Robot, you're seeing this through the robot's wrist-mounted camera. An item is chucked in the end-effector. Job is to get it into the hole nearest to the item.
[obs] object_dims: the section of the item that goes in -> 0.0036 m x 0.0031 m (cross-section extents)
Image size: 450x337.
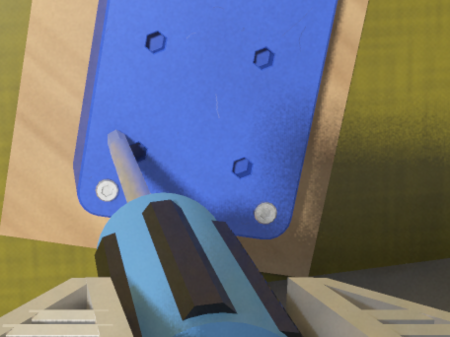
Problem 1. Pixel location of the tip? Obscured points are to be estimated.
(115, 138)

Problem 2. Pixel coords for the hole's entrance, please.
(137, 152)

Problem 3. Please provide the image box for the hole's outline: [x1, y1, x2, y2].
[127, 142, 146, 162]

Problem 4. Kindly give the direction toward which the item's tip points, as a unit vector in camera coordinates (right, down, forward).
[0.00, -0.26, 0.97]

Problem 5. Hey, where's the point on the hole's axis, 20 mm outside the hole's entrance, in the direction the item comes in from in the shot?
(147, 174)

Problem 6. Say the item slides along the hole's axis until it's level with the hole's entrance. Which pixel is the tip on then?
(115, 136)

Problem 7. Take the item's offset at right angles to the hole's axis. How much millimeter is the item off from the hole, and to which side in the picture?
4.2 mm to the left

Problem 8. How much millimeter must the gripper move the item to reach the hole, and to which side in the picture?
4.2 mm to the right

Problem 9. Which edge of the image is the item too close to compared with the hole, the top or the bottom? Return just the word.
top

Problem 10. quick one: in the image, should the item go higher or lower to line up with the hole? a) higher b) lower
b

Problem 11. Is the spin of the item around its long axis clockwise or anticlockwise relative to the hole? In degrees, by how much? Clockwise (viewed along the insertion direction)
Anticlockwise, 8°

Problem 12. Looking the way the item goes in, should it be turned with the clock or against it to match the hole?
With it

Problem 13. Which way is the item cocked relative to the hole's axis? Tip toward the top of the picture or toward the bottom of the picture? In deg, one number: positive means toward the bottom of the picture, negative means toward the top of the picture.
0

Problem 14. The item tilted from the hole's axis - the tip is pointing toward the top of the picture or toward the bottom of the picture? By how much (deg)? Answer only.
0°

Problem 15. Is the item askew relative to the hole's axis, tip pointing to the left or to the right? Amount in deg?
0°
